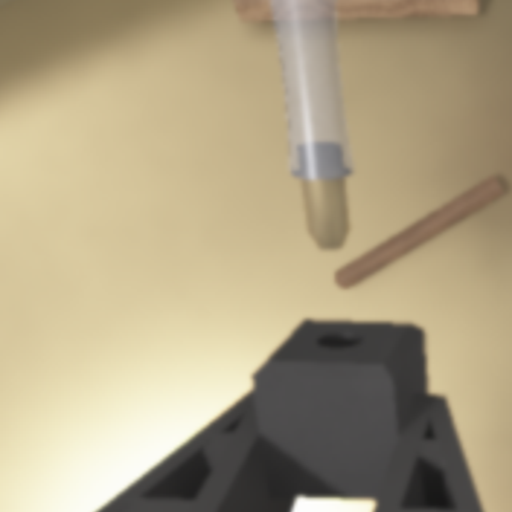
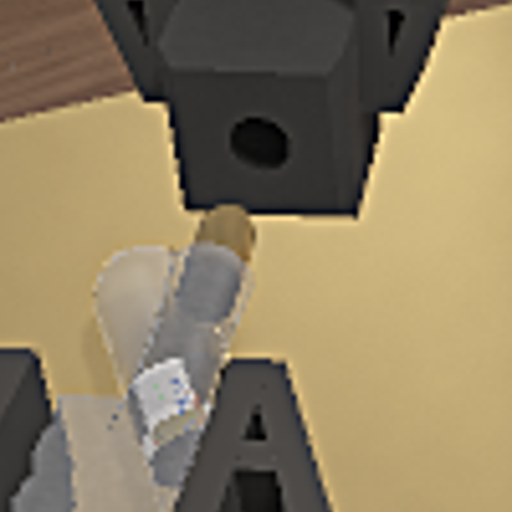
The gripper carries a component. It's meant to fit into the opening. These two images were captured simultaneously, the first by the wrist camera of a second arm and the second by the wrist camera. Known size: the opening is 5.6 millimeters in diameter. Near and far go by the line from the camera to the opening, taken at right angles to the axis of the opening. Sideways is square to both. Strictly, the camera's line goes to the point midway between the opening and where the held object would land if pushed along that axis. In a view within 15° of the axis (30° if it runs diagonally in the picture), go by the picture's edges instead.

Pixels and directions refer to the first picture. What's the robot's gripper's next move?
It's lined up and straight, so push it straight in.
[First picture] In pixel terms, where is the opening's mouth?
(340, 340)
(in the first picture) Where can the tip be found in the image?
(330, 247)
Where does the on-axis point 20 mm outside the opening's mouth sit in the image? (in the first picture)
(322, 175)
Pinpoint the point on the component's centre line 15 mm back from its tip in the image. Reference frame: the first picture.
(316, 115)
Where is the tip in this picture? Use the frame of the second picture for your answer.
(232, 217)
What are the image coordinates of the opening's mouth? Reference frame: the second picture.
(259, 144)
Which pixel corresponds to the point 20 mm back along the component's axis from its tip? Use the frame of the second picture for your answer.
(182, 362)
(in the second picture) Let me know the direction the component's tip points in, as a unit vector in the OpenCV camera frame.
[0.07, -0.69, 0.72]
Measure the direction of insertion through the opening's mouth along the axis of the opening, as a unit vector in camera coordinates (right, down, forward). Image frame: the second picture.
[0.07, -0.69, 0.72]
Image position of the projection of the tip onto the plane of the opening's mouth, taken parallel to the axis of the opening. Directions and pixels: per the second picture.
(258, 144)
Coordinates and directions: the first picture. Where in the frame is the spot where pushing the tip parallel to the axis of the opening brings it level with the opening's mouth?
(341, 340)
